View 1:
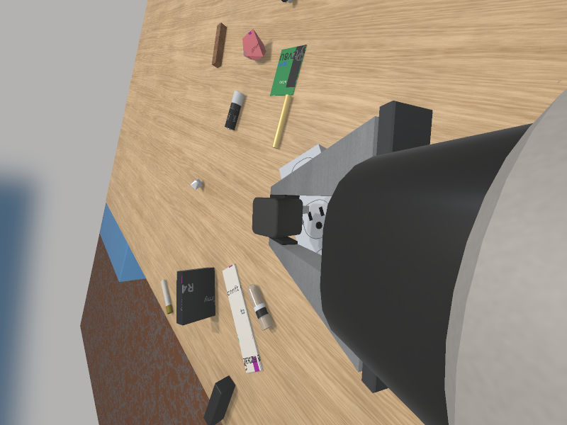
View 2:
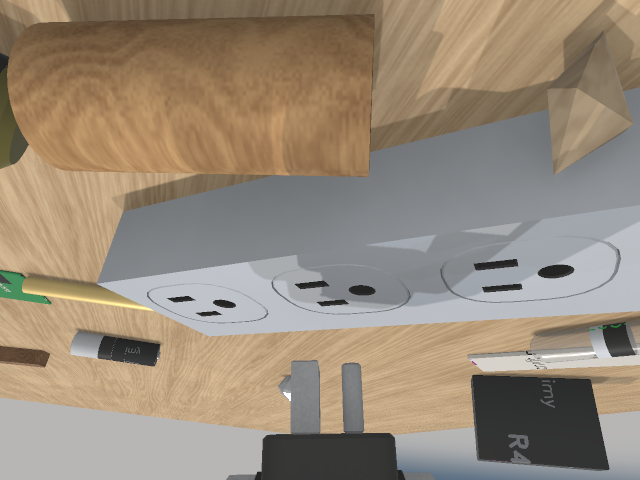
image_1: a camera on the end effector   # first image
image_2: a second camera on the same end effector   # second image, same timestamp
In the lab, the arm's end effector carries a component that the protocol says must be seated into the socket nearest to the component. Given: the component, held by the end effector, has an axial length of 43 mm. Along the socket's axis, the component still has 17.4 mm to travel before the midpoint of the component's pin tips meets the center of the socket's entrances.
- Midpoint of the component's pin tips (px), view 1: (302, 215)
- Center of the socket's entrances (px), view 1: (317, 219)
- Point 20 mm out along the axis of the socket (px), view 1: (304, 217)
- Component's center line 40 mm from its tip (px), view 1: (266, 216)
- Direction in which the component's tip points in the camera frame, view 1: [0.71, -0.02, 0.70]
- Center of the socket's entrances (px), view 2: (340, 292)
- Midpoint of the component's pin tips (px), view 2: (327, 364)
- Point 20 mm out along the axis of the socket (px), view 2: (335, 372)
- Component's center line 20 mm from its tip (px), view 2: (329, 455)
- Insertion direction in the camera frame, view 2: [0.09, -0.87, 0.48]
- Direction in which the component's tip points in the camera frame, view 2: [-0.01, -0.91, 0.41]
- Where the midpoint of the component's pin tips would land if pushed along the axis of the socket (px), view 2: (332, 297)
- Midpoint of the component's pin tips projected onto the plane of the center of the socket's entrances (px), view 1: (313, 216)
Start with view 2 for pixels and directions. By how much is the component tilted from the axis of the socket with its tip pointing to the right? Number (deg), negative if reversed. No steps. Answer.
-6
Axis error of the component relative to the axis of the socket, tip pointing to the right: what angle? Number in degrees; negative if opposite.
-6
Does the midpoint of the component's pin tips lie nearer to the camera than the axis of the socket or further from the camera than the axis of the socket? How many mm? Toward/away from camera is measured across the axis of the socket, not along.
Further, 4.0 mm
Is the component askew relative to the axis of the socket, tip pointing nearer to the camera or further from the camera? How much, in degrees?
Nearer, 5°
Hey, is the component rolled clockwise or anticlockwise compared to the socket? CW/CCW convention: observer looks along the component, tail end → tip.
Clockwise
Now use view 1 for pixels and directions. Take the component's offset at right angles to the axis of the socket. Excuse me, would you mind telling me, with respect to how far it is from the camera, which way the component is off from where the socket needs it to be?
Too far from the camera
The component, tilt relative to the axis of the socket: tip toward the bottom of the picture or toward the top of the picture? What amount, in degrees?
Up, 6°
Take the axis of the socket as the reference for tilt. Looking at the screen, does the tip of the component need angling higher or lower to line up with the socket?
Lower
